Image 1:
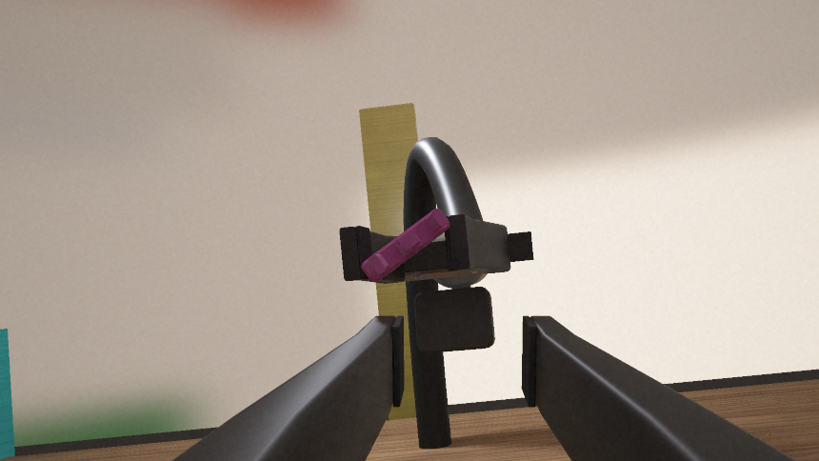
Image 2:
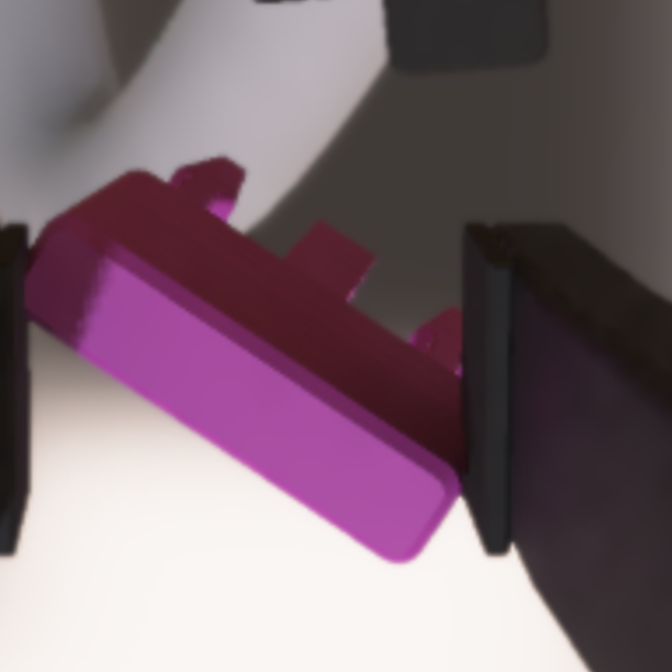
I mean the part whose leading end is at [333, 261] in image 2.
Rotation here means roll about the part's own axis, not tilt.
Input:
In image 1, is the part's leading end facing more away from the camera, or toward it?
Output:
Toward
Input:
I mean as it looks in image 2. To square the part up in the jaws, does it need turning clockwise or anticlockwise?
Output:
Anticlockwise
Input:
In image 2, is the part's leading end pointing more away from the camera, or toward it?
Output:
Away
